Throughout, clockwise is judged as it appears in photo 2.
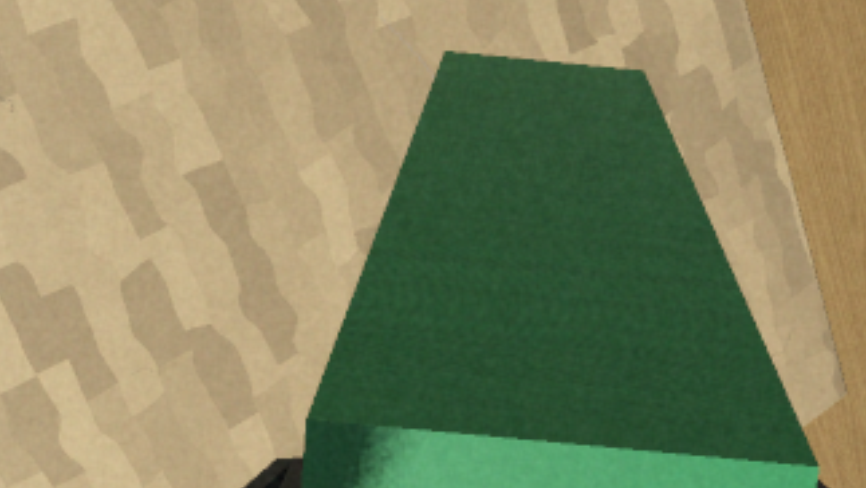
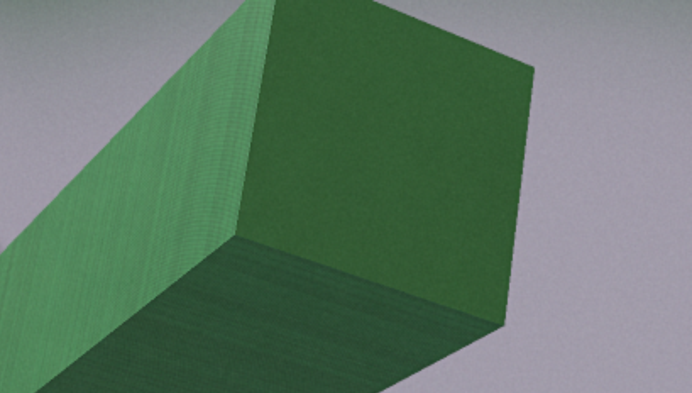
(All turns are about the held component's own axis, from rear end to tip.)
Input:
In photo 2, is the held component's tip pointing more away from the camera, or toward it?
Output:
toward
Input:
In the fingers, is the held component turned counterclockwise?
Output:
yes
